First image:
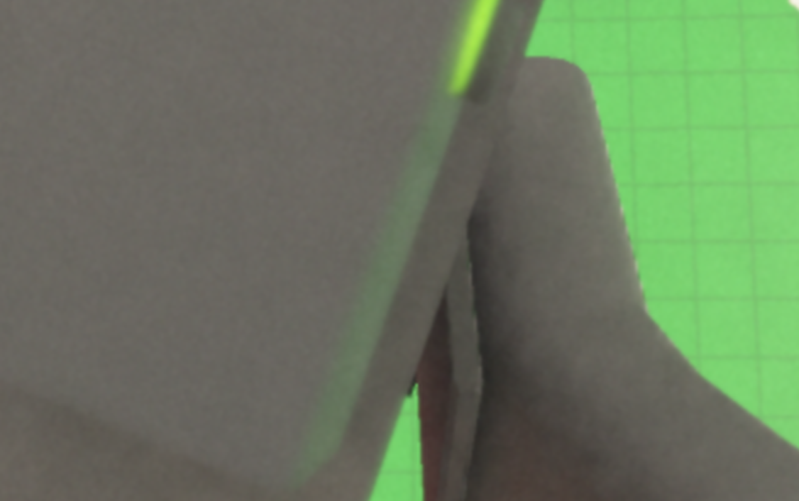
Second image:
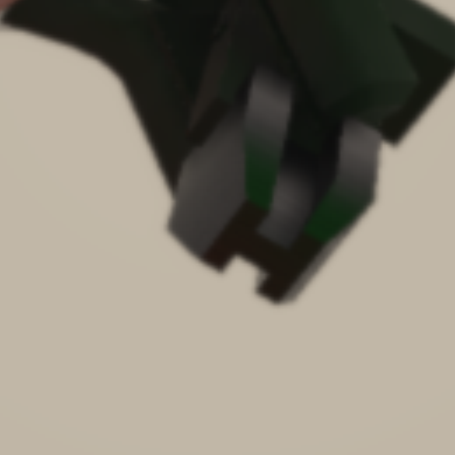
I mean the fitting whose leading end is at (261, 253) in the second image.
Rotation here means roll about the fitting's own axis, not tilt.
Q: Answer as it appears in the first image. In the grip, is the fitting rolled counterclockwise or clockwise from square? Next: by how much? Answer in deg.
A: 20 degrees clockwise
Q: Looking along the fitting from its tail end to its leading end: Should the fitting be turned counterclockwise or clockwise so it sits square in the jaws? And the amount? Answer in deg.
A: 20 degrees counterclockwise
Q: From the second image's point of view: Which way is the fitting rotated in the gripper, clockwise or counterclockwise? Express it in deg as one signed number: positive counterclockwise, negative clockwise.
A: 20
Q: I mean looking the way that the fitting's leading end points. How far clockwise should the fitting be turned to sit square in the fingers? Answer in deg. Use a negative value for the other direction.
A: -20
